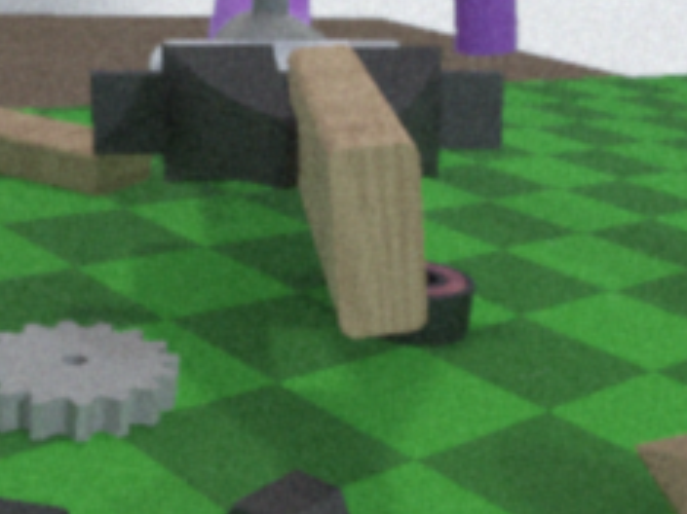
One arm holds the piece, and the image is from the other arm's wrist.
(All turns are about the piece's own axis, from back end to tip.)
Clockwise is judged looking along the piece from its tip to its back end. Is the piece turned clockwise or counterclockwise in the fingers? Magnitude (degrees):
6 deg counterclockwise

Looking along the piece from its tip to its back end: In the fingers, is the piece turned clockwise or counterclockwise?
Counterclockwise

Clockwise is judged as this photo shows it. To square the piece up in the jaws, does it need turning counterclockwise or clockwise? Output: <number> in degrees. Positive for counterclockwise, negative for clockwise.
-6
